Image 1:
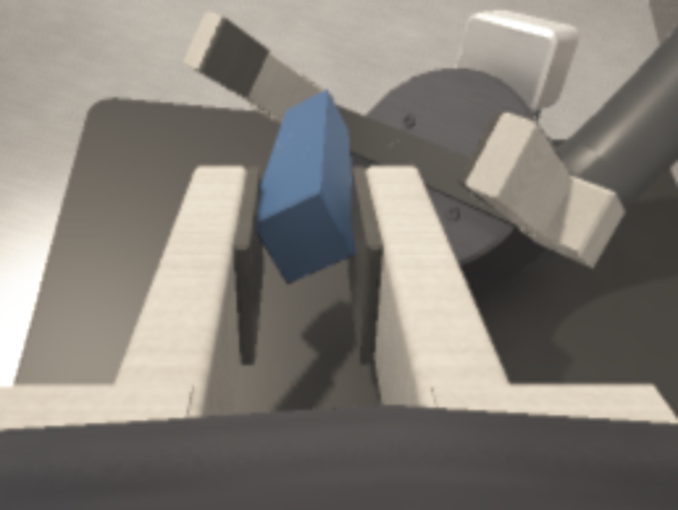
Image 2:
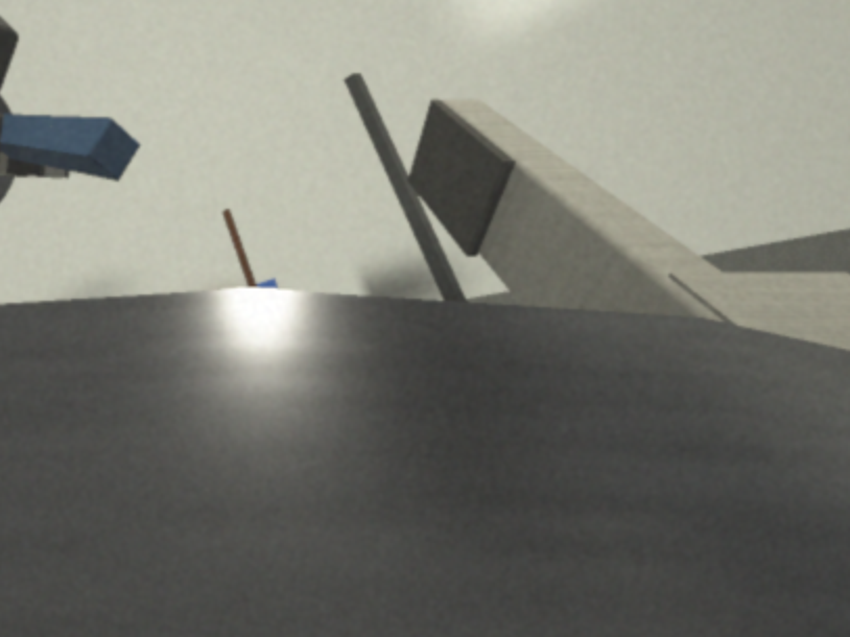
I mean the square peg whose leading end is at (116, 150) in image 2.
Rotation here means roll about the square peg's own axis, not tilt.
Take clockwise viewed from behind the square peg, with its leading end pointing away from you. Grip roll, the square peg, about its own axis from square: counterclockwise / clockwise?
counterclockwise
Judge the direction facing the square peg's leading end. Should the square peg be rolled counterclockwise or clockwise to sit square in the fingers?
counterclockwise
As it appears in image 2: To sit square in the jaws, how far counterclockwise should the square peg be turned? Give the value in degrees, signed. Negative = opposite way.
28
